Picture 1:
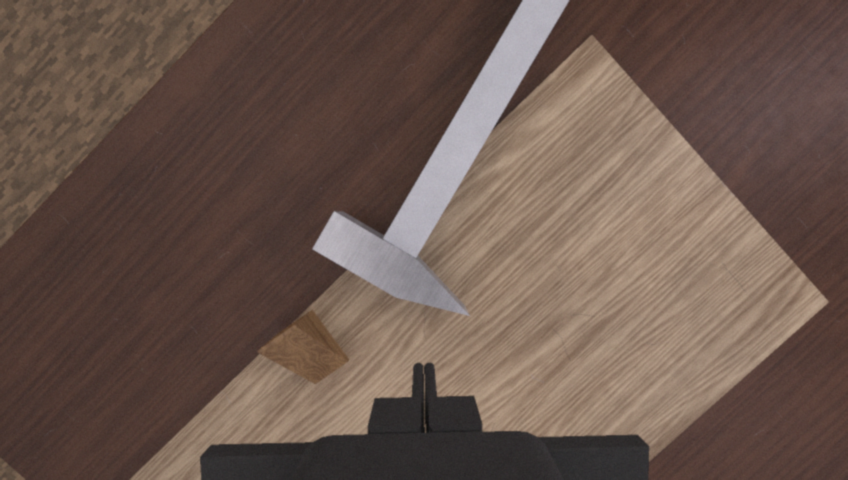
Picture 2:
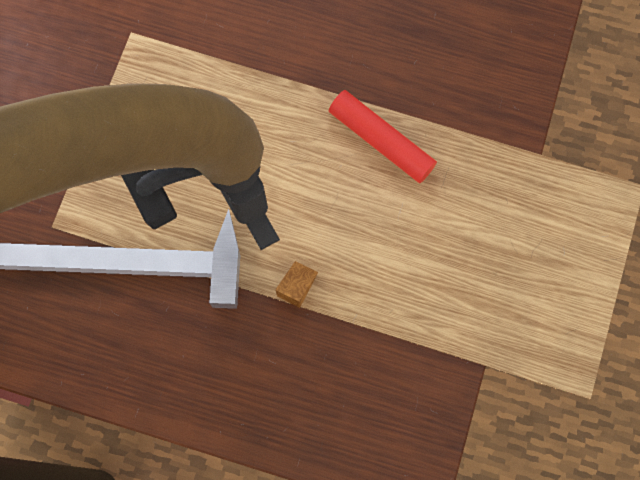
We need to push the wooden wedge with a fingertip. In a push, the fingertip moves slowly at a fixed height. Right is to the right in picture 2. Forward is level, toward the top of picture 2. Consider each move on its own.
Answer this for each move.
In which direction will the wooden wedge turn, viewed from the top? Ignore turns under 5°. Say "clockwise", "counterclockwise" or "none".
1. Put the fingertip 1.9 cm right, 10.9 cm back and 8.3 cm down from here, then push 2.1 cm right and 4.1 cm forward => none
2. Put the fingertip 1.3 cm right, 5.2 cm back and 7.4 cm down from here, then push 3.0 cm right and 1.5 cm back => counterclockwise
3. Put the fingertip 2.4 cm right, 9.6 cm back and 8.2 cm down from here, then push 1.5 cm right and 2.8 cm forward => none
